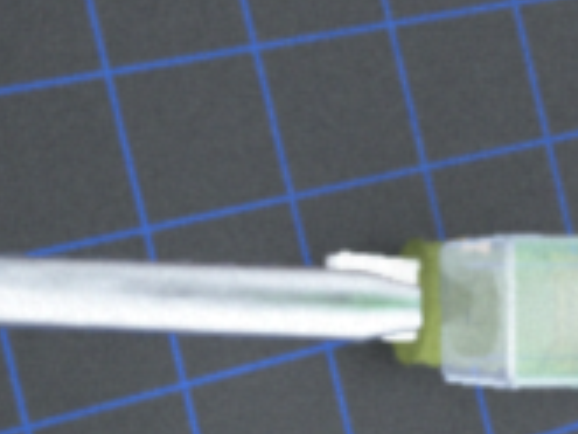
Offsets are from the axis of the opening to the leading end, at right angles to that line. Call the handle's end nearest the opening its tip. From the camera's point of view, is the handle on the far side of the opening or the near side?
The far side
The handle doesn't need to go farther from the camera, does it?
No, it doesn't.
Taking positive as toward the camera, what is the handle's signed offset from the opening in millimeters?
-3.3 mm
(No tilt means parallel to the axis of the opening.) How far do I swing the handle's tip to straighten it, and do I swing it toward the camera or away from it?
17°, away from the camera
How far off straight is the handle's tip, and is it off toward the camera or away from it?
17°, toward the camera
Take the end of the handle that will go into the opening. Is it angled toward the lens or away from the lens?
Toward the lens
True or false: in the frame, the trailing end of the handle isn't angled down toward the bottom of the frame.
True
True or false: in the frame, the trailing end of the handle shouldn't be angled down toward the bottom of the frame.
False
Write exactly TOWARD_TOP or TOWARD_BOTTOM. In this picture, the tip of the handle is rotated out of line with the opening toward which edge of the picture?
TOWARD_BOTTOM
